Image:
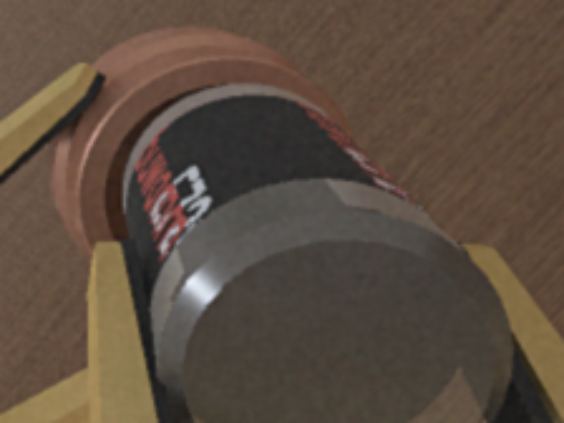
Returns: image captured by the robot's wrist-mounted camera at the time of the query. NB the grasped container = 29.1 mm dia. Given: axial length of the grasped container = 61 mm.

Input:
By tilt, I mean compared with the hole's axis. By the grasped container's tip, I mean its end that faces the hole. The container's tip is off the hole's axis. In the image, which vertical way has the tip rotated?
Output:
Up

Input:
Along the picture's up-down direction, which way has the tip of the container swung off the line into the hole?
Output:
Upward

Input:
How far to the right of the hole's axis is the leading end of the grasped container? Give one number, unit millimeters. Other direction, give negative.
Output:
1.4

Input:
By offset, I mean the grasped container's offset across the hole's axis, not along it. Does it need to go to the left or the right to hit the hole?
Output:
left

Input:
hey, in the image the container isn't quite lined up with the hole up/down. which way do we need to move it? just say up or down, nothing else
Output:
down

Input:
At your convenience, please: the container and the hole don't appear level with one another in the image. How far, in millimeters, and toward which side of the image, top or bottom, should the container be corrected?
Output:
Toward the bottom, 1.7 mm

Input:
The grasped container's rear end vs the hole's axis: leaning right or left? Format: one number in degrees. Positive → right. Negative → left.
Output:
-6
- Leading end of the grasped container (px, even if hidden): (233, 185)
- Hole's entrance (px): (216, 192)
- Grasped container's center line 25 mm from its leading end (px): (264, 243)
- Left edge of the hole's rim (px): (104, 189)
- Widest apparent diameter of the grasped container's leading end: 198 px
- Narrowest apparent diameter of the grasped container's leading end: 173 px
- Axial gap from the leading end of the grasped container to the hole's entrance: 2.7 mm
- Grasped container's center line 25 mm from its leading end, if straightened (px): (289, 235)
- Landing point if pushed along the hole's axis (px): (228, 181)
